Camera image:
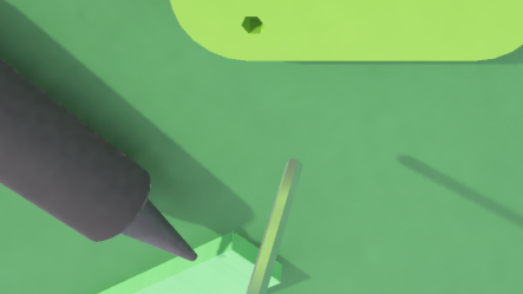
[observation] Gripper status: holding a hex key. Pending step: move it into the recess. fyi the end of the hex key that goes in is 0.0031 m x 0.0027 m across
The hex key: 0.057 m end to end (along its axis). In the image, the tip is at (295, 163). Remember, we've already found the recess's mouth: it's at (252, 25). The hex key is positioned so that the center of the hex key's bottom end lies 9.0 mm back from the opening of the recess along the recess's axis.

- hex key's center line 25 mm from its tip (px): (262, 270)
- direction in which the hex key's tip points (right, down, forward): [0.12, -0.74, 0.66]
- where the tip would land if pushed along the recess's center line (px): (298, 128)
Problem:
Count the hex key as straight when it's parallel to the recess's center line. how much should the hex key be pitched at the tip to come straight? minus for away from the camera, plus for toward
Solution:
+4°
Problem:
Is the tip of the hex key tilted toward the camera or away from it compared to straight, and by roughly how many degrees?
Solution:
Away from the camera, 4°
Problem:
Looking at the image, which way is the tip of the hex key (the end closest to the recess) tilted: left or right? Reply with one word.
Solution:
right
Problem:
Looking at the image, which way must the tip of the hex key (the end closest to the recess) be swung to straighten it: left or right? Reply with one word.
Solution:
left
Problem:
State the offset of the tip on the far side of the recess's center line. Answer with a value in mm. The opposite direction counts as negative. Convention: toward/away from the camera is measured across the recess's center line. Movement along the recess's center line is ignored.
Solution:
21.7
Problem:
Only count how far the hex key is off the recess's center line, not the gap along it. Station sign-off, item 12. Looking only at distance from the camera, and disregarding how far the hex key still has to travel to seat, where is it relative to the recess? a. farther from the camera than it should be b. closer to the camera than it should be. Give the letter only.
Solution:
a
